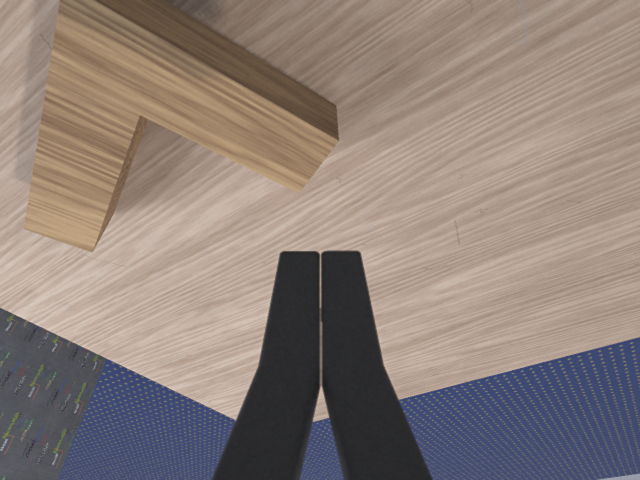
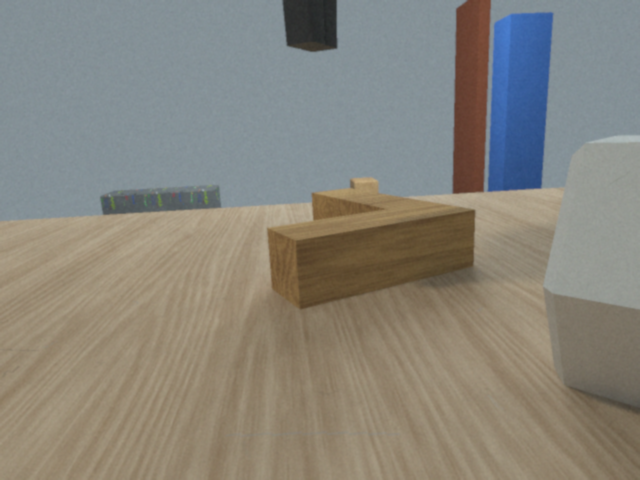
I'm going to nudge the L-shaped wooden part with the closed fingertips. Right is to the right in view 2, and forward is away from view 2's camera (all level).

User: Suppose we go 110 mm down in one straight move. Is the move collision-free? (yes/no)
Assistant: no
